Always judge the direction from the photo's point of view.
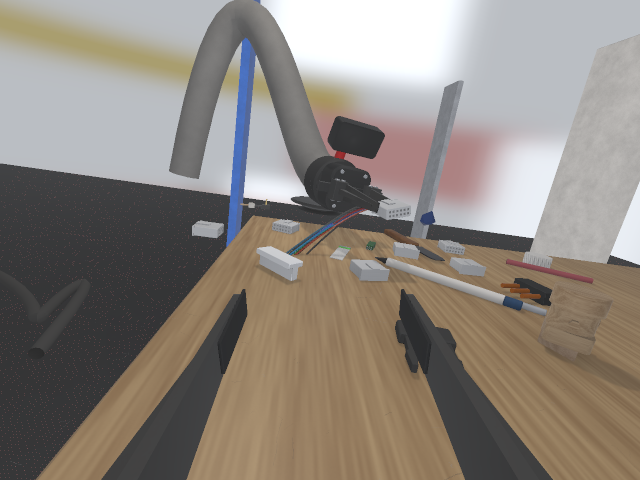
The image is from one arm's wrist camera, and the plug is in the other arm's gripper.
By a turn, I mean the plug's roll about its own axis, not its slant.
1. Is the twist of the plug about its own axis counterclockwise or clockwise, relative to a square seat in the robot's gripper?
counterclockwise
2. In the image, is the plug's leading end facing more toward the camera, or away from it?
toward
